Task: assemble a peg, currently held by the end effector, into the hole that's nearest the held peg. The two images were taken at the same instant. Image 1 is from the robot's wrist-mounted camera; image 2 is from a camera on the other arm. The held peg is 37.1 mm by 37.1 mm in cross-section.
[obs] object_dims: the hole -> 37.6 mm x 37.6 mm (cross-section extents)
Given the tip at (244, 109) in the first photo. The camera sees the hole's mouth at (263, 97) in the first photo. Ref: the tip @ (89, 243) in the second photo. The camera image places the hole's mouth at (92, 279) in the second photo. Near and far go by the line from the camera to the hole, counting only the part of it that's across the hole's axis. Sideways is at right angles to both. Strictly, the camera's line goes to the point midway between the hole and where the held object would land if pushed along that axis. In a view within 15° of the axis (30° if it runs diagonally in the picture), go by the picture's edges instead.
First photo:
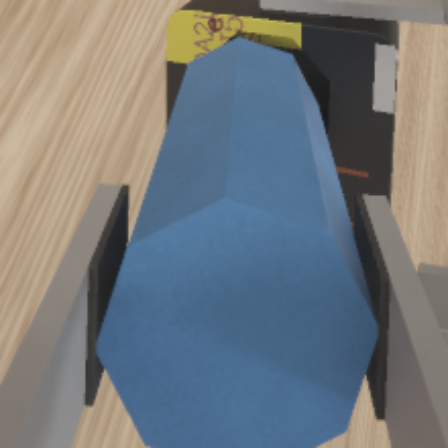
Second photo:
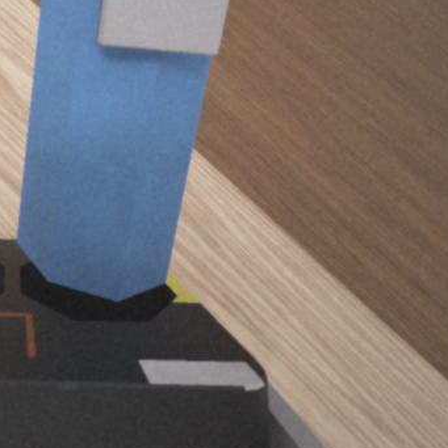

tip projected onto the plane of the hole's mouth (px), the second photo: (89, 274)
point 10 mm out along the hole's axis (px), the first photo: (254, 115)
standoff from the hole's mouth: 8.1 mm

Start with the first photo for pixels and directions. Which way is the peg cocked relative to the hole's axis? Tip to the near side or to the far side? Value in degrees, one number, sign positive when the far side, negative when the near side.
11

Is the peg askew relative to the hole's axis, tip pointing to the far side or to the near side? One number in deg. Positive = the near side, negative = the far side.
-11

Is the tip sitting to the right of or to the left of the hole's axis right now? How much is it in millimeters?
left, 2.9 mm

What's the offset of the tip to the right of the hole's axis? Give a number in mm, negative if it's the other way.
-2.9

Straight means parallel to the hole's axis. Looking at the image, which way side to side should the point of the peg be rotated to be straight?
Right

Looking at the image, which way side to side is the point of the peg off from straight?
Left
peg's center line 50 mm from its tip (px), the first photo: (240, 227)
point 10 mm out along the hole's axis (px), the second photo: (91, 240)
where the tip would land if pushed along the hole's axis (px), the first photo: (252, 96)

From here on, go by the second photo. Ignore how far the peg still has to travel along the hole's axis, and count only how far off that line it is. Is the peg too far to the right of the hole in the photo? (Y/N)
N

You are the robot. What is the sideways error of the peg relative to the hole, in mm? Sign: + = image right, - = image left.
-0.6 mm
